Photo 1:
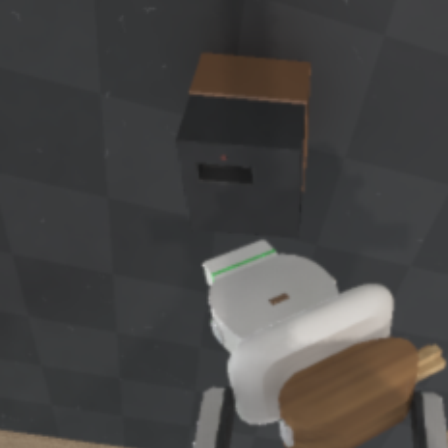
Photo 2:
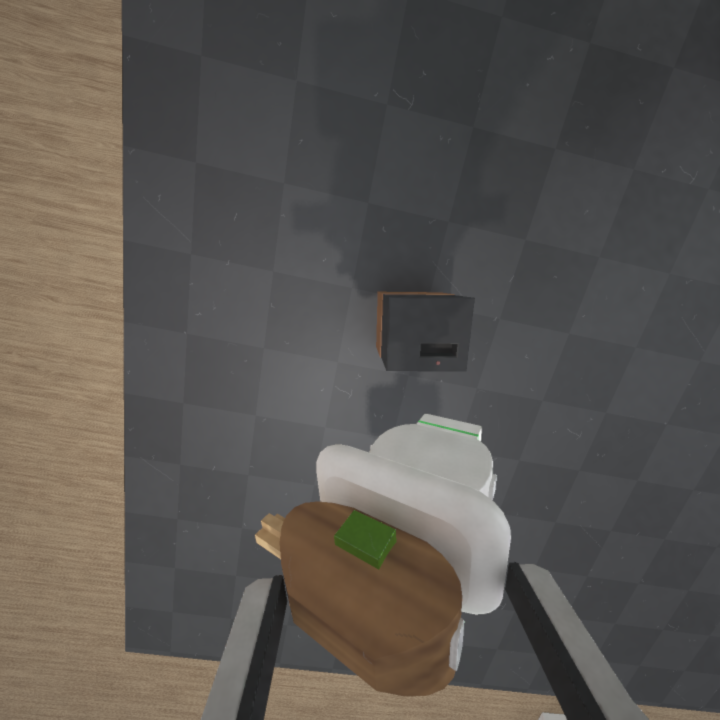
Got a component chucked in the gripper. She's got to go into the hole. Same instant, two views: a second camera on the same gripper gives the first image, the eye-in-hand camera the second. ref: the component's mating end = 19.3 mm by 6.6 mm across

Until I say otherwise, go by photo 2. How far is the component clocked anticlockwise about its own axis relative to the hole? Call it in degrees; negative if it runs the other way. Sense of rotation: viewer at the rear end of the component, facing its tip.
3

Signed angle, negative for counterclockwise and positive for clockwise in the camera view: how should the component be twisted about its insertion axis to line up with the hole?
3°

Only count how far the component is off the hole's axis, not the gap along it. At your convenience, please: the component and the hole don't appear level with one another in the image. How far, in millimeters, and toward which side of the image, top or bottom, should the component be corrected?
Toward the top, 14 mm

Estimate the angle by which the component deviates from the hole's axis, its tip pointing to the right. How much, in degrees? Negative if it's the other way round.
34

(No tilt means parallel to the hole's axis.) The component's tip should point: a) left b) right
a

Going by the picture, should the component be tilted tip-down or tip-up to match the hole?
tip-down

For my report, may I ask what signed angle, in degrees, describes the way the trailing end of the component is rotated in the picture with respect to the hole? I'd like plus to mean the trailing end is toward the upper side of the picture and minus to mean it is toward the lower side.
-5°
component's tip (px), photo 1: (235, 259)
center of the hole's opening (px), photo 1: (225, 174)
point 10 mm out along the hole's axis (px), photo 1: (221, 191)
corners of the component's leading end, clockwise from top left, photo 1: (204, 262), (262, 239), (264, 257), (207, 279)
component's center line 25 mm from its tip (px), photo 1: (278, 311)
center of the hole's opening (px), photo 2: (438, 350)
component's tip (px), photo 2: (451, 427)
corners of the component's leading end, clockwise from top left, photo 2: (426, 413), (480, 425), (479, 442), (426, 428)
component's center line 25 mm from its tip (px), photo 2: (426, 471)
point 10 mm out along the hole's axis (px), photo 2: (444, 354)
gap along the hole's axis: 59 mm
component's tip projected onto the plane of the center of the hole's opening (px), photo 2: (415, 374)
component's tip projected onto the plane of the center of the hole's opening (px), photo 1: (255, 142)

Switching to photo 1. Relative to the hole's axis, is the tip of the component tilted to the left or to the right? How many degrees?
left, 31°

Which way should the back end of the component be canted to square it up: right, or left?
It should be canted left.
